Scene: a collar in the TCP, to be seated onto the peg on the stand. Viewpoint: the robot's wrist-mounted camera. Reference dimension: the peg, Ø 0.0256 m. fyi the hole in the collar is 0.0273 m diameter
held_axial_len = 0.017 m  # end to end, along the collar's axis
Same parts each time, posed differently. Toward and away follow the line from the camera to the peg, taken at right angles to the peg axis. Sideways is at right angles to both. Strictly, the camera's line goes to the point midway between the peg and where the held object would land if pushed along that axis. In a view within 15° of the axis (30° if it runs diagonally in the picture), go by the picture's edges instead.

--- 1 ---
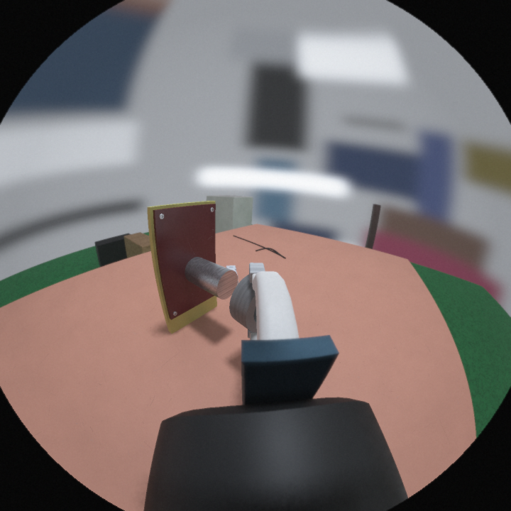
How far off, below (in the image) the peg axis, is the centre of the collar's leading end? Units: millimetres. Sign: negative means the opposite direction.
1.5
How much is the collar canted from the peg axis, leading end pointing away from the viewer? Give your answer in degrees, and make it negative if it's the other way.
9
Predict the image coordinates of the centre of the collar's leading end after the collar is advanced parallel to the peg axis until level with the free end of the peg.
x=228, y=287

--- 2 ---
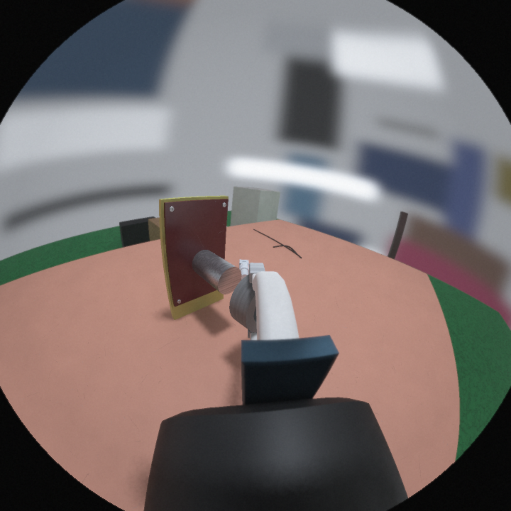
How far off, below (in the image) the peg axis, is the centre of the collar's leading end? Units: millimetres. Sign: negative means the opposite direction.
1.6
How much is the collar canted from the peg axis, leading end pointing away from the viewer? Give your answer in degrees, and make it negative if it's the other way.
5
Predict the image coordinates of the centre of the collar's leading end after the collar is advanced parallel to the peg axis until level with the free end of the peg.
x=229, y=283

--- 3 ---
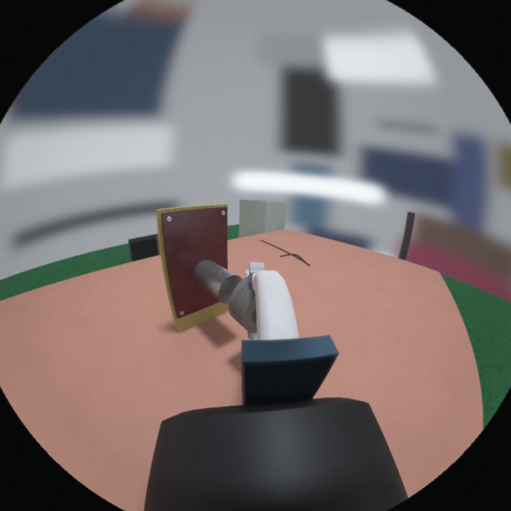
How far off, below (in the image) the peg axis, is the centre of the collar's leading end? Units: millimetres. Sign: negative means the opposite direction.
-3.6
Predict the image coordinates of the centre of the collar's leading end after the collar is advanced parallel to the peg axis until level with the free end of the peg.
x=236, y=288

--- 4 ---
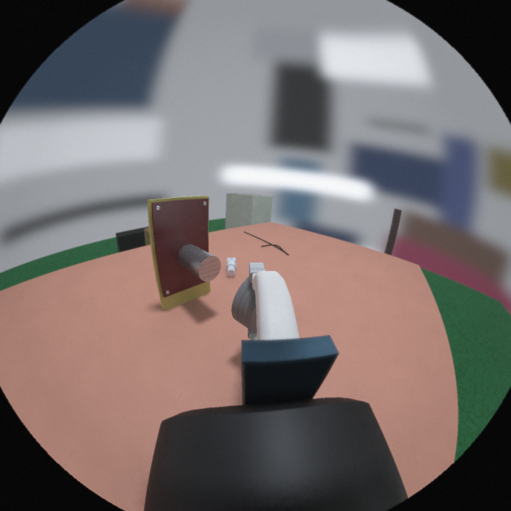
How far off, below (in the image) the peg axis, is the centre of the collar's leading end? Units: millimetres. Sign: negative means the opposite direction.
2.9
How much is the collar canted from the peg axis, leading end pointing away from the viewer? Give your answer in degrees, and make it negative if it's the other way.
-4
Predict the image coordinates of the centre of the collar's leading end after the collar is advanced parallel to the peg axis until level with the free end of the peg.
x=210, y=272

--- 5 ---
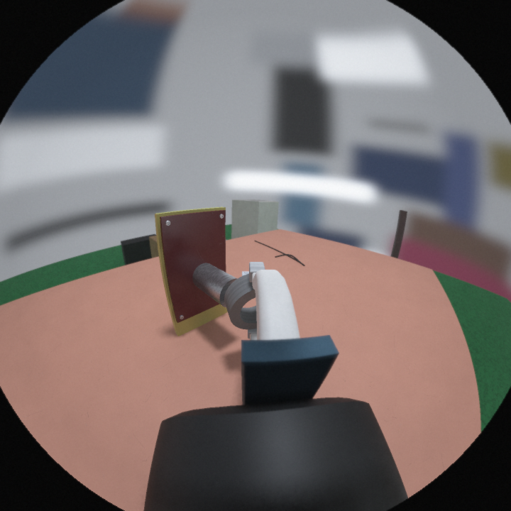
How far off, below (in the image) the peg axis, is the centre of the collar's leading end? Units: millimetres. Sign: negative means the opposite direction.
-6.3
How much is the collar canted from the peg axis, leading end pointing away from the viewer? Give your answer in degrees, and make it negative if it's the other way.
14
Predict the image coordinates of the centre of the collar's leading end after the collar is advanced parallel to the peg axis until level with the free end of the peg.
x=237, y=287

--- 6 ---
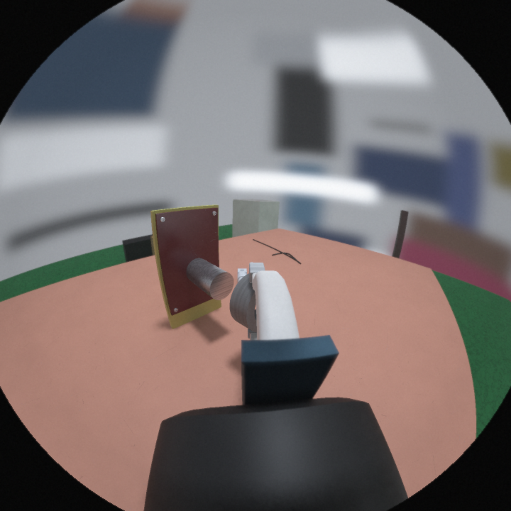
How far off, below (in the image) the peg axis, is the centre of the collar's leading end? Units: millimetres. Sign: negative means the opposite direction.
-3.7
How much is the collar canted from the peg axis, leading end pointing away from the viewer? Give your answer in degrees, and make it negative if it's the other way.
4
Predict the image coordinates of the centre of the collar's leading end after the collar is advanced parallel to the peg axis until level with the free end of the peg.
x=227, y=284

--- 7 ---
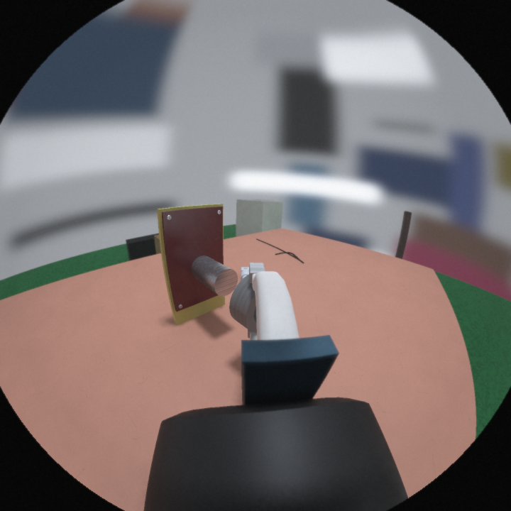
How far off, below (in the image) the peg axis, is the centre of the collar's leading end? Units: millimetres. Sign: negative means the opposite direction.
0.0
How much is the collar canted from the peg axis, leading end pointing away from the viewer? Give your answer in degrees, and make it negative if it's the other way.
0
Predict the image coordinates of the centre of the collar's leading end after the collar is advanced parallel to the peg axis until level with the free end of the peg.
x=226, y=282
